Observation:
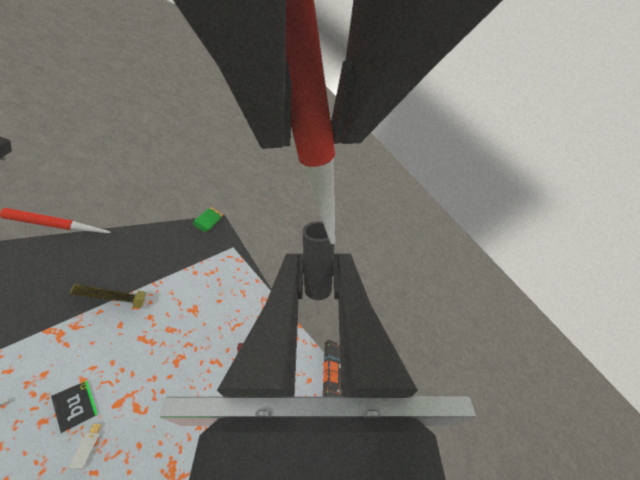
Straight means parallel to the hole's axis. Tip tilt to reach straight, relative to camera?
2° toward the camera.
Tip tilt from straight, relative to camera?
2° away from the camera.
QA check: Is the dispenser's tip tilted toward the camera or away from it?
The tip is tilted 2° away from the camera.
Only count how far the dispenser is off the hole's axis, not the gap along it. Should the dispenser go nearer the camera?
No
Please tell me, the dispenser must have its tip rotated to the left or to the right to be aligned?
To the left.
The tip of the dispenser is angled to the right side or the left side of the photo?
It is angled to the right side.
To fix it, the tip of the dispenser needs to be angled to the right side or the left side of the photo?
It needs to be angled to the left side.
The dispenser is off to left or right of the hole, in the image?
Right
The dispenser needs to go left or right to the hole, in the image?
Left
